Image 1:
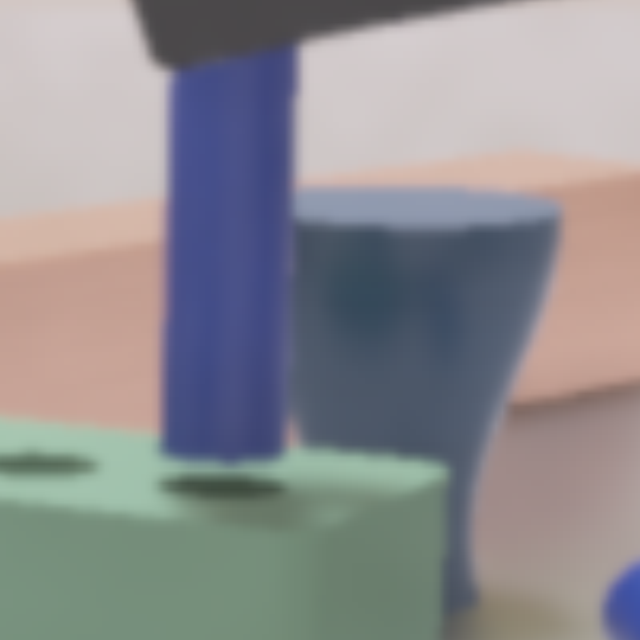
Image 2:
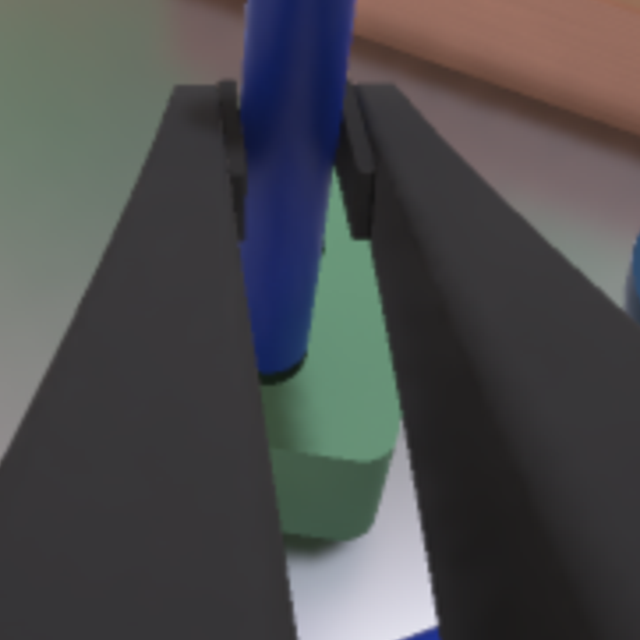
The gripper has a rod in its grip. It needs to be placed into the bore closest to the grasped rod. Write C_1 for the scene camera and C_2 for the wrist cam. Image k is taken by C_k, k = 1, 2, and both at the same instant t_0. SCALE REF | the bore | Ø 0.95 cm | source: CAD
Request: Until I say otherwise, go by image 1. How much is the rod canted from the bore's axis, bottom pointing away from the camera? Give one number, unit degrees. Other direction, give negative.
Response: 0

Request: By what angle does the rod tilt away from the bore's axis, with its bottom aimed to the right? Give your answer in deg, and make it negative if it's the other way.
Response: 0
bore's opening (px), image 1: x=221, y=485
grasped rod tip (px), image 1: x=222, y=453
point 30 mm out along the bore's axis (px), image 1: x=234, y=64
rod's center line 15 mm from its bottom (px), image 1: x=228, y=244
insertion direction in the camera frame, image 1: [0.00, 0.96, 0.27]
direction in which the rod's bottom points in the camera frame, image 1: [0.00, 0.96, 0.27]
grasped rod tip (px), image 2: x=266, y=337
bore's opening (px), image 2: x=263, y=349
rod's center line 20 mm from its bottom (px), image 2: x=278, y=223
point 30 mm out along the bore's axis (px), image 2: x=282, y=173
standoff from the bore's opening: 2.3 mm
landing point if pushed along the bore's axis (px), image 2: x=264, y=349
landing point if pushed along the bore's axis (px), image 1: x=221, y=485
